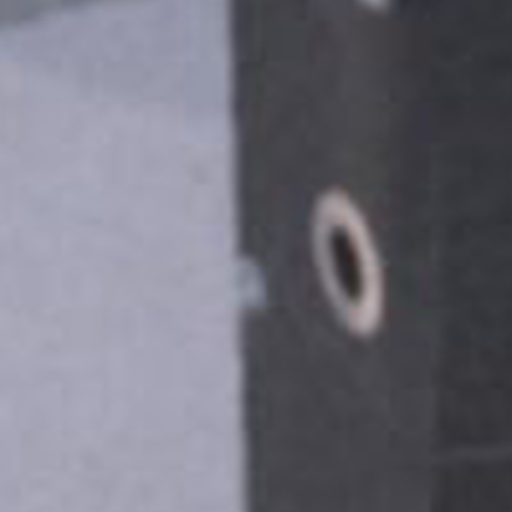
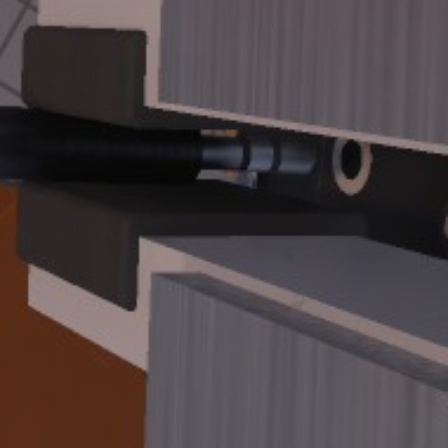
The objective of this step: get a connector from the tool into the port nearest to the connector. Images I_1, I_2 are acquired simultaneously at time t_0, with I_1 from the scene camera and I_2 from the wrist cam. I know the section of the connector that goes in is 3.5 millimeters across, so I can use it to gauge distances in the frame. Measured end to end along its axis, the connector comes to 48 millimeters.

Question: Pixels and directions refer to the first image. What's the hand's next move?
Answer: It's lined up and straight, so slide it straight in.
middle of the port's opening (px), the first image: (347, 263)
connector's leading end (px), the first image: (257, 285)
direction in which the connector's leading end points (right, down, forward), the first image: [0.93, -0.19, 0.32]
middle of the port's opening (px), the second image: (351, 159)
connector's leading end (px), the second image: (309, 157)
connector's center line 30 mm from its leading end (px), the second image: (38, 144)
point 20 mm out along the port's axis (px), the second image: (178, 150)
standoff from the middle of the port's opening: 5.0 mm
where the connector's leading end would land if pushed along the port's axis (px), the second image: (351, 159)
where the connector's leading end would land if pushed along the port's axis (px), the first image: (347, 263)
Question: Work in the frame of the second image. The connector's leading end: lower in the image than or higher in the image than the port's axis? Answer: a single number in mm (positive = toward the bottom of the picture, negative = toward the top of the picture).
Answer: 0.0
